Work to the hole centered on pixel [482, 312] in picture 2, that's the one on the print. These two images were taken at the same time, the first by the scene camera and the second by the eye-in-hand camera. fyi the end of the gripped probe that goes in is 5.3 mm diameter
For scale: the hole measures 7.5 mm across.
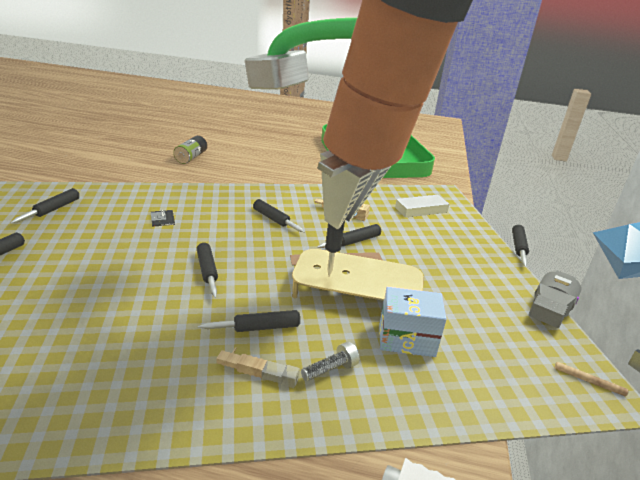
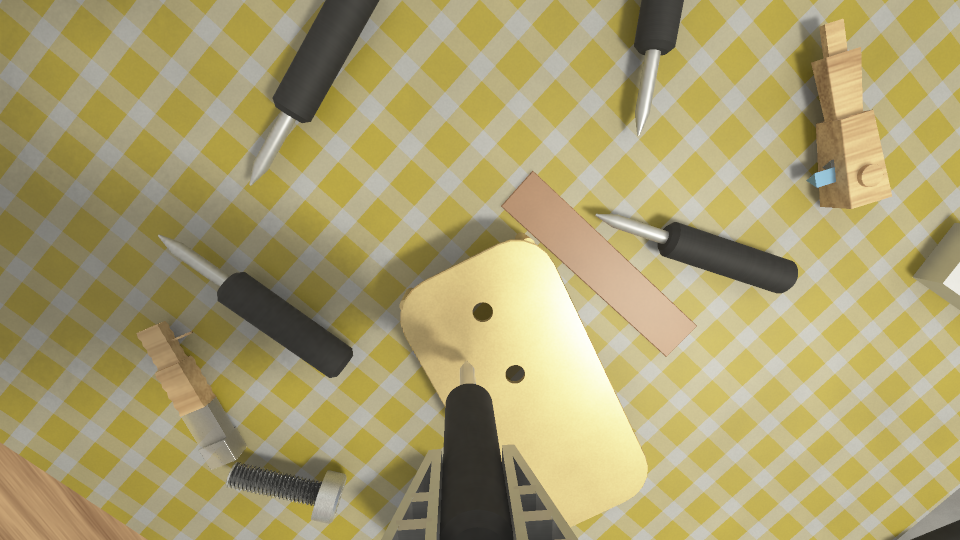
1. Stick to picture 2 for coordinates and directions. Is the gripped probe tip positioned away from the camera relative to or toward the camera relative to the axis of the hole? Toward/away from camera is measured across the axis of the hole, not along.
Away
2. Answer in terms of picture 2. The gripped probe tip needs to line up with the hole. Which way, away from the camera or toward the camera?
Toward
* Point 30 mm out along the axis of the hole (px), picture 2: [488, 341]
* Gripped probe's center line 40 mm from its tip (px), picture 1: [334, 239]
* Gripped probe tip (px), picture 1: [328, 276]
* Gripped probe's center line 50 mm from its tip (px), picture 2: [471, 442]
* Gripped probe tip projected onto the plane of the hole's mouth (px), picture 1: [328, 277]
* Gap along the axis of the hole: 1.1 mm
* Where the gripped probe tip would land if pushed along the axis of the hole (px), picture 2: [466, 360]
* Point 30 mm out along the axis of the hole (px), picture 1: [319, 239]
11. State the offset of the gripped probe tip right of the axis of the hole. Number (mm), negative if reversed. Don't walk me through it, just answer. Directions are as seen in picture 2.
-7.8
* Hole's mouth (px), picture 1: [317, 266]
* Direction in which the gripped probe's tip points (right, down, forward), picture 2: [-0.05, -0.22, 0.97]
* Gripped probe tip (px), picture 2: [466, 361]
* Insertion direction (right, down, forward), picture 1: [-0.08, 0.85, 0.52]
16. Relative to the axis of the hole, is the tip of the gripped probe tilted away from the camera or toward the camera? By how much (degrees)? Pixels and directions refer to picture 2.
Toward, 1°
